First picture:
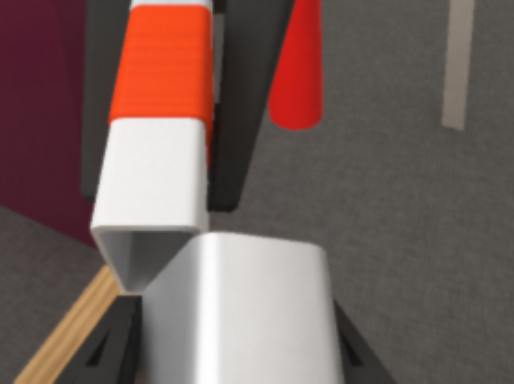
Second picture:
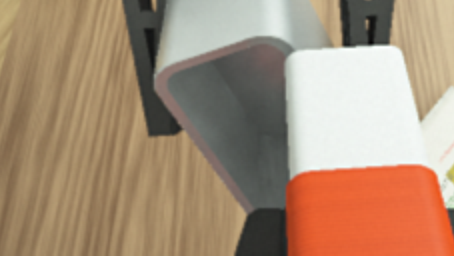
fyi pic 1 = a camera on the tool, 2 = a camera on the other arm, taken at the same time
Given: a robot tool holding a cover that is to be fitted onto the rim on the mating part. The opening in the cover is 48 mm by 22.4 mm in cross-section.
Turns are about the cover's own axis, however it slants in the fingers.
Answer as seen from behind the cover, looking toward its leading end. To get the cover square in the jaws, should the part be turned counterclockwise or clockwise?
counterclockwise
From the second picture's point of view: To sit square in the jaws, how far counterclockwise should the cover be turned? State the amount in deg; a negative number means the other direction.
-21
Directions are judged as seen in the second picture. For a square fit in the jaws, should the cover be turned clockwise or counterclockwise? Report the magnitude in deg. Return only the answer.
21 deg clockwise
